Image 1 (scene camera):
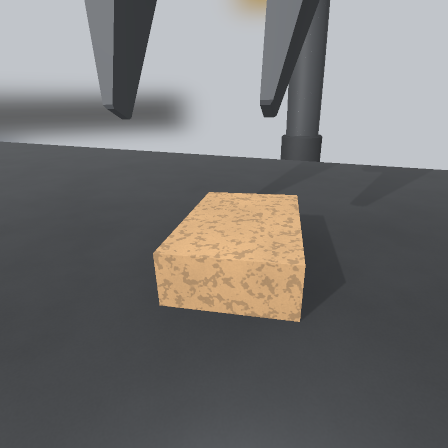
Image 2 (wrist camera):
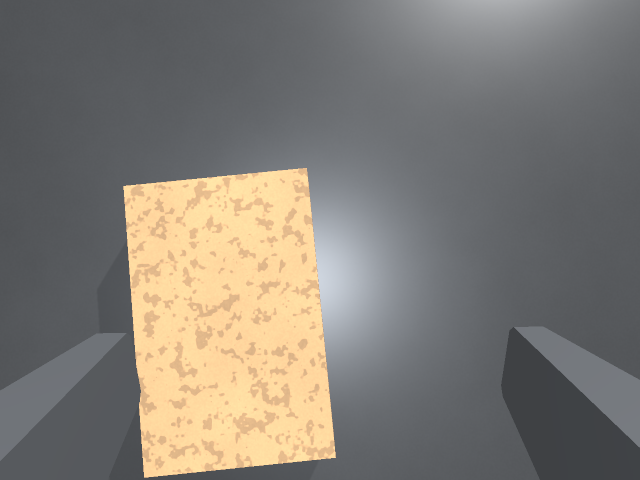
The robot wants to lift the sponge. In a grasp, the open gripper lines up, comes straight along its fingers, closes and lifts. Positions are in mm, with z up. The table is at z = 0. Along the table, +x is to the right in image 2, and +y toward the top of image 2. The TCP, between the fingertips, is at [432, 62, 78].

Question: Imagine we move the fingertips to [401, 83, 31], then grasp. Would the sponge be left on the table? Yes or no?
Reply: Yes

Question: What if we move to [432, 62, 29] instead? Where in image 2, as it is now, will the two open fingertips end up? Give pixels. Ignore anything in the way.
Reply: [198, 333] and [442, 329]
